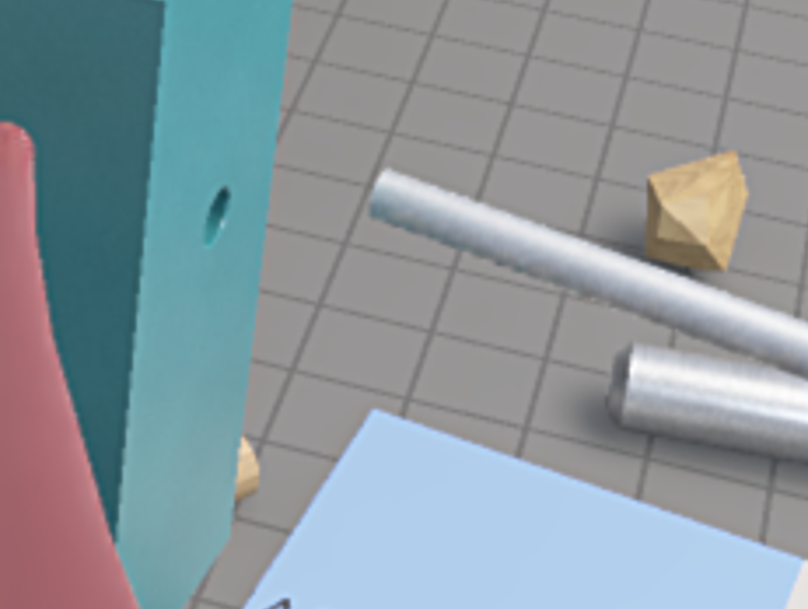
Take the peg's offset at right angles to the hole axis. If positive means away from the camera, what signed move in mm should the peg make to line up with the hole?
-10 mm
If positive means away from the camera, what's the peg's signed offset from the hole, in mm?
+10 mm
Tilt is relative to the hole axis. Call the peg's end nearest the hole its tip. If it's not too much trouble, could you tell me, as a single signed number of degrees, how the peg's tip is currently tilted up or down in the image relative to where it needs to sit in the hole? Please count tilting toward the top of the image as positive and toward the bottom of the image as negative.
+3°
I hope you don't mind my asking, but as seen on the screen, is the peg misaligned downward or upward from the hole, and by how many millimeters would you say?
Upward, 7 mm
